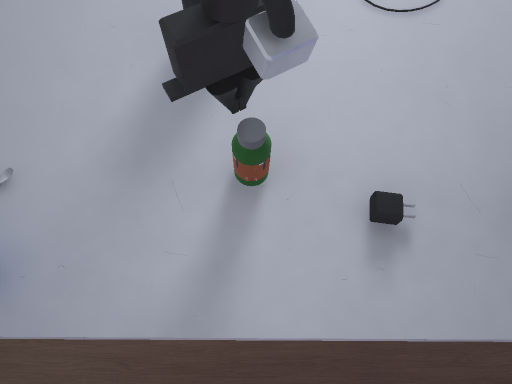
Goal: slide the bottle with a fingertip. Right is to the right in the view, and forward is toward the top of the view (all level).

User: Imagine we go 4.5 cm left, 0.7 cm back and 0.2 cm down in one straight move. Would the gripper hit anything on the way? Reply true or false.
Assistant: false
